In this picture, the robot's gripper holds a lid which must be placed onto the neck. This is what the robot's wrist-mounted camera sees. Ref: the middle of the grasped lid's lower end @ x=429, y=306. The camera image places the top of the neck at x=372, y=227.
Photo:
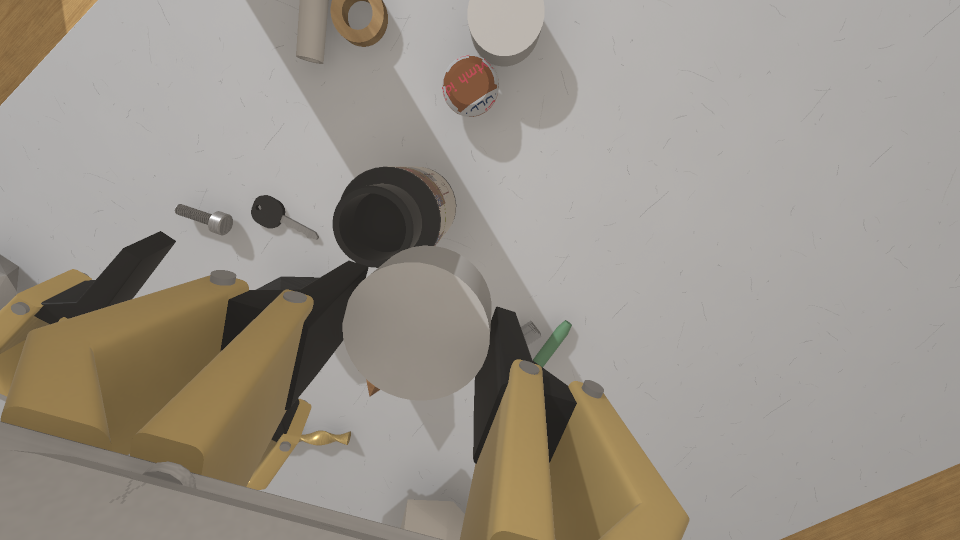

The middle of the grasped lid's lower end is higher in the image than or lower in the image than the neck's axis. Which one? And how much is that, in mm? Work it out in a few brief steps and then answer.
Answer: Leading end at x=429, y=306, neck at x=372, y=227
Gap along the axis ≈ 41.4 mm
Pushed straight on, it lands at x=446, y=273
Its miss has a component of 45.1 px down in the image
Scale that way ≈ 2.26 px/mm
Offset = 45.1 / 2.26 = 20.0 mm
=> Lower, 20.0 mm
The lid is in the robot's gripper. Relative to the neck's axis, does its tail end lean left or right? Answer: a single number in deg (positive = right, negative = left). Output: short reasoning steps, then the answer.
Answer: Leading end at x=429, y=306
20 mm back along its center line: x=417, y=329
If it were straight, that would be at x=417, y=329
The difference has a component of 0.0 px left
At about 3.45 px/mm, that's 0.0 / 3.45 = 0.0 mm
Its tail end leans asin(0.0 / 20) = 0° that way
=> 0
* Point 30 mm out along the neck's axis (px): x=345, y=240
